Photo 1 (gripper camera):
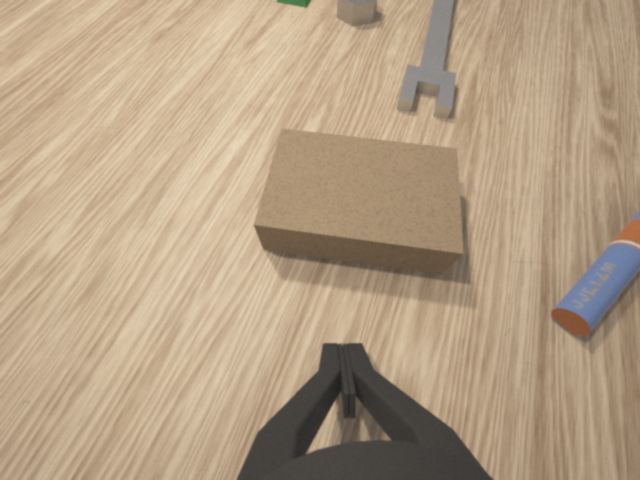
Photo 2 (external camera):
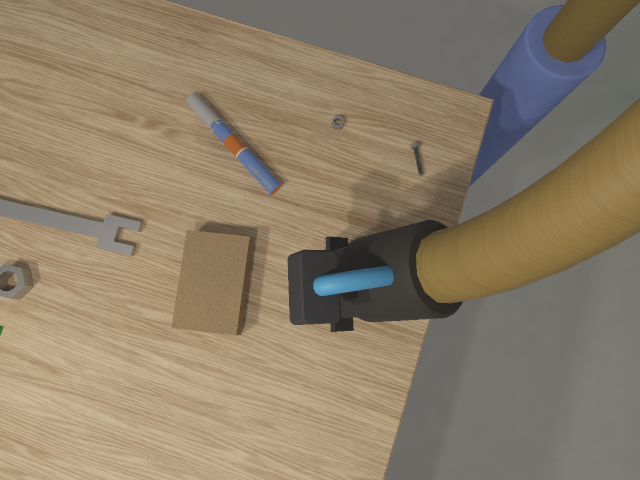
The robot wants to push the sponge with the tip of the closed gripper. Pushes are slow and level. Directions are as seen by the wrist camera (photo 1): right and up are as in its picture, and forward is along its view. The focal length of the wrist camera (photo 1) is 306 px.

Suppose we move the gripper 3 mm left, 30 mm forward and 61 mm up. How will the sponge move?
It slides, and turns clockwise by about 10° (seen from above).

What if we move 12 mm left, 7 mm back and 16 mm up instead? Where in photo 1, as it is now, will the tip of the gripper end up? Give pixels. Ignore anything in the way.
[316, 321]

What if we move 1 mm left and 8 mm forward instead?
[338, 347]
